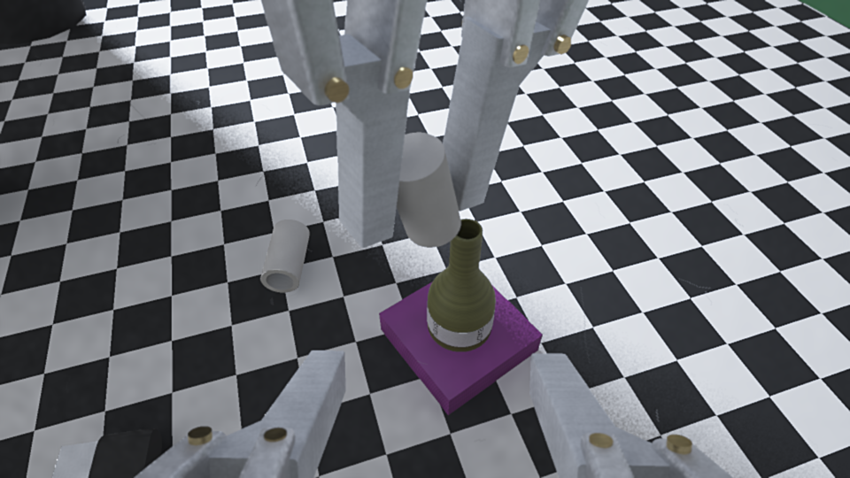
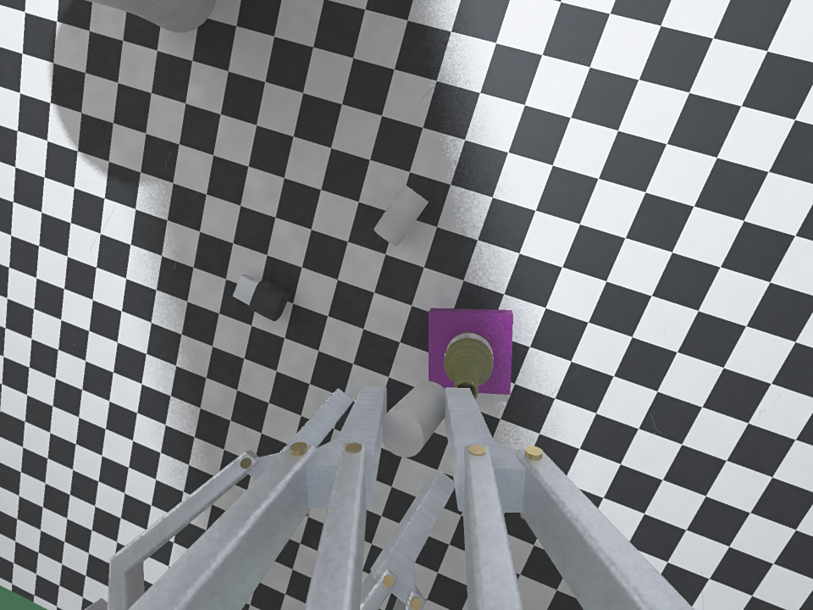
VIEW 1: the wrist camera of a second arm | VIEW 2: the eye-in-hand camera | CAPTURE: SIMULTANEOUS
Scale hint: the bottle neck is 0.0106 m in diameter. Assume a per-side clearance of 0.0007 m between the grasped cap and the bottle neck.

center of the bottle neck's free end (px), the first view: (467, 229)
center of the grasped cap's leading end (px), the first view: (433, 224)
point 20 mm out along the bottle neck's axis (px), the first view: (470, 184)
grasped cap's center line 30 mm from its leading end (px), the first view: (412, 156)
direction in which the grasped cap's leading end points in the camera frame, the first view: [0.19, 0.56, 0.80]
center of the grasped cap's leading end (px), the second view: (430, 400)
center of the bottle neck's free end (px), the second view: (465, 392)
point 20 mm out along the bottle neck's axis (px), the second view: (463, 413)
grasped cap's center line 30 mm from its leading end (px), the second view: (401, 433)
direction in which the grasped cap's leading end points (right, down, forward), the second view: [0.40, -0.16, 0.90]
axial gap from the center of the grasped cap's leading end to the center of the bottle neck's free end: 10.8 mm
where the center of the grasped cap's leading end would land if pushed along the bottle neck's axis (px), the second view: (433, 390)
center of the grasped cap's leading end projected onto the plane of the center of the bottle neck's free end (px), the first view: (433, 248)

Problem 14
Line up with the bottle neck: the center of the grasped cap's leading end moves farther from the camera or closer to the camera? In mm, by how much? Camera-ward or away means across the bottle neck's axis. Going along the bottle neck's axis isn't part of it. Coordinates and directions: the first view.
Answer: farther, 8.9 mm

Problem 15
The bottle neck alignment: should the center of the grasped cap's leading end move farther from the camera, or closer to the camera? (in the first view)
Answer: farther

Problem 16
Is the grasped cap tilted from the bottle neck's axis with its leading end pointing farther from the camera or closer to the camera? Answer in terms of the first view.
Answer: farther

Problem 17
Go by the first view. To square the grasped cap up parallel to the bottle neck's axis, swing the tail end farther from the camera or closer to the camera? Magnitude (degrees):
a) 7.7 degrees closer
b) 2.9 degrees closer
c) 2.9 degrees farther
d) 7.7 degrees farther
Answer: d

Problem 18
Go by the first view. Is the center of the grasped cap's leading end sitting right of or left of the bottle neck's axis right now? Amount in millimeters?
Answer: left, 10.7 mm

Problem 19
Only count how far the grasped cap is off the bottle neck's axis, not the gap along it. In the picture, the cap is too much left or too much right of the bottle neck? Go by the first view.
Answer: Too much left

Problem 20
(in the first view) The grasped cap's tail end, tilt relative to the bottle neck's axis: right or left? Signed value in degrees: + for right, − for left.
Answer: -10.4

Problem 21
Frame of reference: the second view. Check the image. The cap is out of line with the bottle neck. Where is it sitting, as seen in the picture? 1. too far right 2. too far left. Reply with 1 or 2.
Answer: 2

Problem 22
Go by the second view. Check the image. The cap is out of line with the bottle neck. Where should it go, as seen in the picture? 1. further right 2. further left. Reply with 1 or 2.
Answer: 1
